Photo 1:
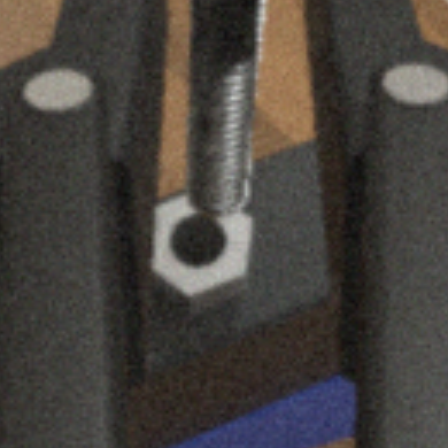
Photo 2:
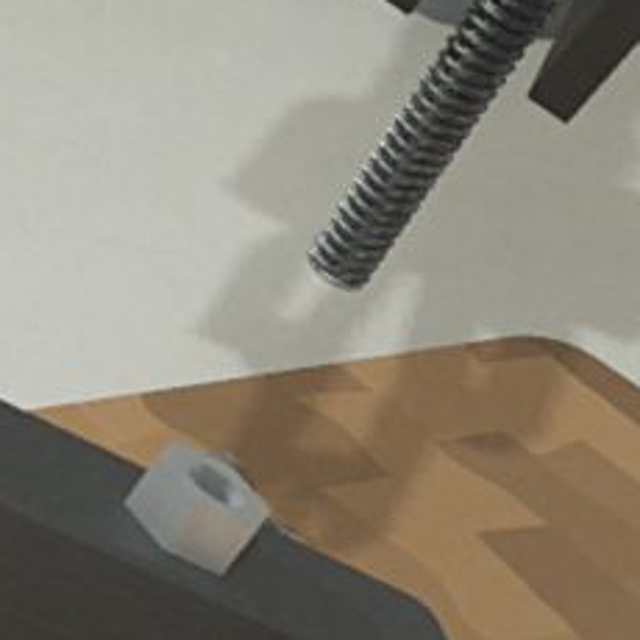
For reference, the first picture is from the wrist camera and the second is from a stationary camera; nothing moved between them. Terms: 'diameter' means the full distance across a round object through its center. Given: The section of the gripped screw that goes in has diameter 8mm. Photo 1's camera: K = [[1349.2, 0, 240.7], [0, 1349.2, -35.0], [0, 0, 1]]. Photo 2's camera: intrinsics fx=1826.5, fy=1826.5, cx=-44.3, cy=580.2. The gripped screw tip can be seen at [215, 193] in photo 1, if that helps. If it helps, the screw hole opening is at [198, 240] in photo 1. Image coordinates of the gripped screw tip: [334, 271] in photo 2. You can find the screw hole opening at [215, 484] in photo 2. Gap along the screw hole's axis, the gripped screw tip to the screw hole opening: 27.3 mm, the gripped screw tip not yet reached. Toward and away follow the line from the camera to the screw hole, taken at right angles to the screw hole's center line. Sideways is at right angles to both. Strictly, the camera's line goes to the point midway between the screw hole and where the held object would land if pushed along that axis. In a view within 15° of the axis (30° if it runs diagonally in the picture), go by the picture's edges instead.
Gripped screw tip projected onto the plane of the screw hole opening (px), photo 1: [220, 279]
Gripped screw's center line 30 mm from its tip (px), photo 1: [225, 29]
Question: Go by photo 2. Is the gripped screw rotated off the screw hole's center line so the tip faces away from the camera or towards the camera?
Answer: Away
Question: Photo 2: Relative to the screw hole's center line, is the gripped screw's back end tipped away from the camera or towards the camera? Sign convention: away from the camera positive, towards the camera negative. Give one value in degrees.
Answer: -10
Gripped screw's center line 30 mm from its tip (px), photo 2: [486, 45]
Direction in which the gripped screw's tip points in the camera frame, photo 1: [-0.05, 0.71, 0.70]
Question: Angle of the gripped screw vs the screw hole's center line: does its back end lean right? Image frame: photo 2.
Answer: No
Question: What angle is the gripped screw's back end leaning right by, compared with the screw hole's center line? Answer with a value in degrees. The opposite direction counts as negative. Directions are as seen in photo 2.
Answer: -2
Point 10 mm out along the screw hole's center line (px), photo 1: [195, 210]
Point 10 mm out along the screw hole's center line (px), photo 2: [264, 419]
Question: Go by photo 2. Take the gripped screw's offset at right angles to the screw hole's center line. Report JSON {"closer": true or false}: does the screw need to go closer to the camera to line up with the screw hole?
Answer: {"closer": true}
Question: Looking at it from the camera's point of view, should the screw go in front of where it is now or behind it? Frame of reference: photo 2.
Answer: front
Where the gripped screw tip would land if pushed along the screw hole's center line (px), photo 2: [200, 453]
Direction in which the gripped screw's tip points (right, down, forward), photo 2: [-0.41, 0.68, 0.61]
